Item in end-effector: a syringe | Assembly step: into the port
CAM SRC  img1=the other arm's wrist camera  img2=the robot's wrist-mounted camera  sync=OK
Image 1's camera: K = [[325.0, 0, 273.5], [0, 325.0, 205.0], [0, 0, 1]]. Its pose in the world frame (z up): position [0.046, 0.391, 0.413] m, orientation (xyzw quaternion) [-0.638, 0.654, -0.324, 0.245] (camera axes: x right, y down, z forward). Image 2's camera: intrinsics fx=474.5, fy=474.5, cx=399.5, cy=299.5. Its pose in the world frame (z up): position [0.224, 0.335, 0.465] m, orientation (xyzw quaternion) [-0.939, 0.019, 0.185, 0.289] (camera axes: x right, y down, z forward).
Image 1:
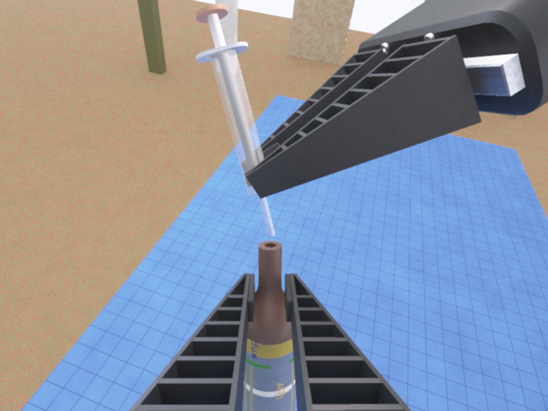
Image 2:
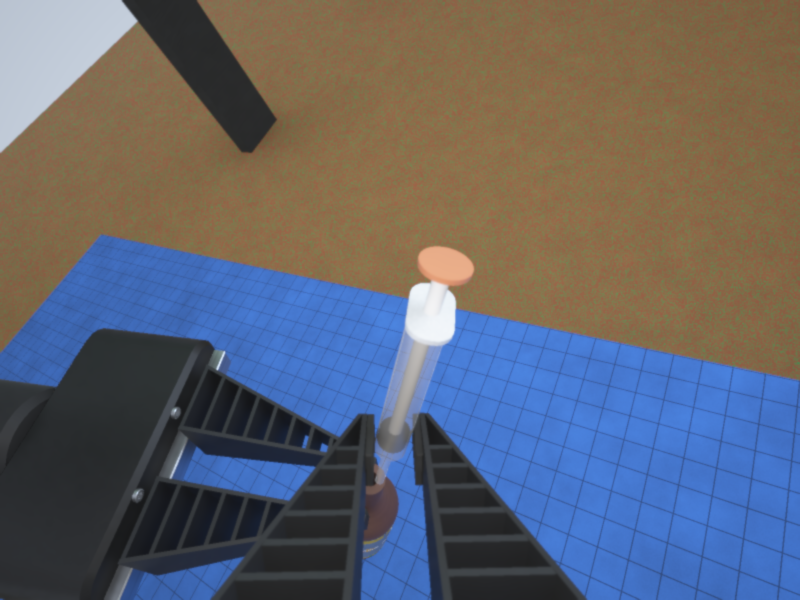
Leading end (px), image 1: (272, 235)
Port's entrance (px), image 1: (270, 245)
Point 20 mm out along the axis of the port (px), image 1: (270, 203)
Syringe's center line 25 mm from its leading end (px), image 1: (258, 185)
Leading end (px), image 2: (379, 480)
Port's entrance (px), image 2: (370, 478)
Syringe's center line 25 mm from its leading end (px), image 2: (391, 441)
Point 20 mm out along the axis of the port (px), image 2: (373, 462)
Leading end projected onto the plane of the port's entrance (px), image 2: (378, 482)
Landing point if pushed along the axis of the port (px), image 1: (272, 242)
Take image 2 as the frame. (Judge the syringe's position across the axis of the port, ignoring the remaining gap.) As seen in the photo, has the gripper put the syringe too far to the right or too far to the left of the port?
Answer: It has put it too far to the right.
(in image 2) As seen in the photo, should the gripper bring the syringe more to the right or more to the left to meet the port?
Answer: It should bring it more to the left.
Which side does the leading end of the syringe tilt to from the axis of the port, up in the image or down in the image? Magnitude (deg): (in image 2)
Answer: 14.6° down
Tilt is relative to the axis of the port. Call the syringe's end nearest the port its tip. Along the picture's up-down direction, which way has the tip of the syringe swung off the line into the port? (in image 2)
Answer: Downward
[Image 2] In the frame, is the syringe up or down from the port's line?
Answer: It's down from the line in the frame.
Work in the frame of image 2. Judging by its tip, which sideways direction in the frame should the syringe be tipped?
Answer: Right
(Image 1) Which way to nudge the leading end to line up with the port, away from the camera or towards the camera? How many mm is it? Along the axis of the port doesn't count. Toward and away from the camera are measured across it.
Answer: 3 mm towards
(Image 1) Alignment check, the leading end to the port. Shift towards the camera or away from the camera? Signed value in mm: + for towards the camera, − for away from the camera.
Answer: 3
